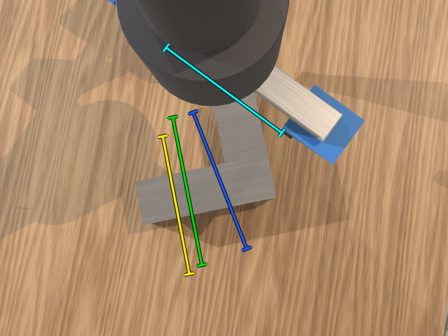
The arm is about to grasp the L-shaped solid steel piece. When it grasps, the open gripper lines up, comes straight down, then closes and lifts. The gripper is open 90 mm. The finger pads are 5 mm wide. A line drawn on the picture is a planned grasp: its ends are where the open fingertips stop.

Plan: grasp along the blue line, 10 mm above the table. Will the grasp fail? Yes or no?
No
